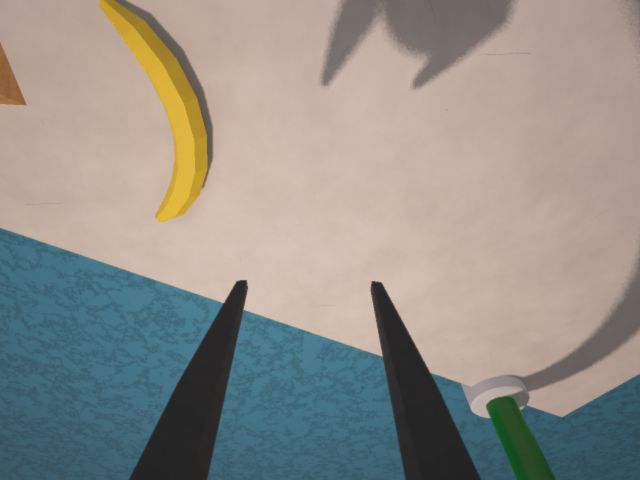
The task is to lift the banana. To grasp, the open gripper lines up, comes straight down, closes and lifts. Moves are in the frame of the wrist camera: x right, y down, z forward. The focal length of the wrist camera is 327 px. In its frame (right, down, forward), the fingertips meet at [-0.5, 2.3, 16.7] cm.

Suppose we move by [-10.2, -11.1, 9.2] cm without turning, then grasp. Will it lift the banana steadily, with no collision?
No.

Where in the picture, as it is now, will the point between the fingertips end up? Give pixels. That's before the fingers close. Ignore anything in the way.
[183, 128]
